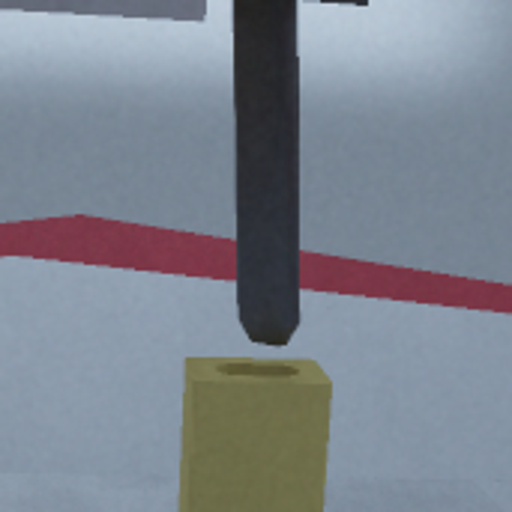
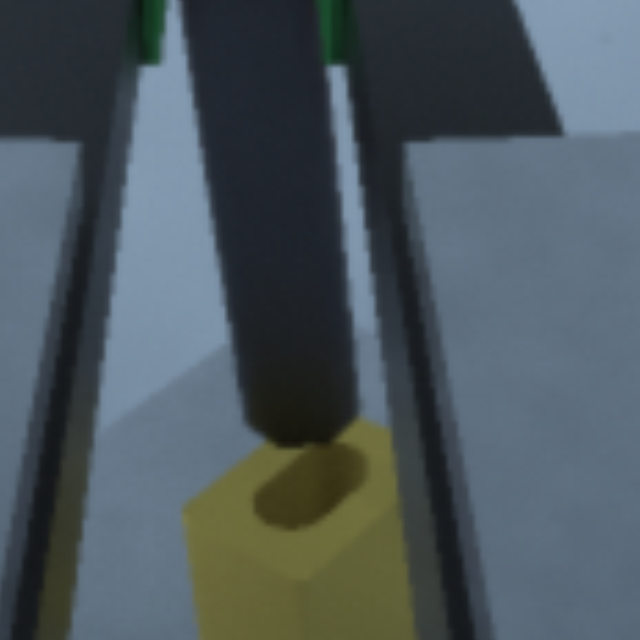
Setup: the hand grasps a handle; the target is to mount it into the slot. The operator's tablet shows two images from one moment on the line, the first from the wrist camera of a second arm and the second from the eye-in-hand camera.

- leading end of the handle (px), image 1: (268, 342)
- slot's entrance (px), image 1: (256, 369)
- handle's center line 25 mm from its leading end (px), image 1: (267, 204)
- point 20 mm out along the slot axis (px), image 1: (262, 259)
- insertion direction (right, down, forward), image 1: [-0.03, 0.98, 0.21]
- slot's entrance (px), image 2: (312, 485)
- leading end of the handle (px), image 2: (304, 435)
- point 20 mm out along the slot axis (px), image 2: (304, 355)
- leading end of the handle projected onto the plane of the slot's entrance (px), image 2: (306, 462)
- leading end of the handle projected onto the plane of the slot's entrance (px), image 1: (267, 366)
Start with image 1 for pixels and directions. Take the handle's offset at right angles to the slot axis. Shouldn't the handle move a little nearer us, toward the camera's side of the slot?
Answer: Yes
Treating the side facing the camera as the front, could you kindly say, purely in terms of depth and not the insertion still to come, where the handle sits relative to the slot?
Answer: Behind it
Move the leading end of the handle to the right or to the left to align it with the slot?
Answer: left
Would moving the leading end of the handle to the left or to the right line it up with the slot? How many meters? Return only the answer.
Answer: 0.0019 m left
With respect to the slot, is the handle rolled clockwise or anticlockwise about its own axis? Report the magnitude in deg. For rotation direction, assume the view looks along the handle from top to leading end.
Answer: 49.0° clockwise
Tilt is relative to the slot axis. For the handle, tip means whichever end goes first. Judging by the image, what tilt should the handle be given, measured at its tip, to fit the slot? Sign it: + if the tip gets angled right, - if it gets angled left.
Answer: -3.8°
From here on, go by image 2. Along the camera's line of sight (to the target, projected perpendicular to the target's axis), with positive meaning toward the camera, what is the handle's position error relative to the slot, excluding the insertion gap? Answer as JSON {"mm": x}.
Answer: {"mm": -3.7}
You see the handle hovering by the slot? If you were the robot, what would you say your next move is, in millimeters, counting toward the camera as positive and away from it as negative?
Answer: +3.7 mm
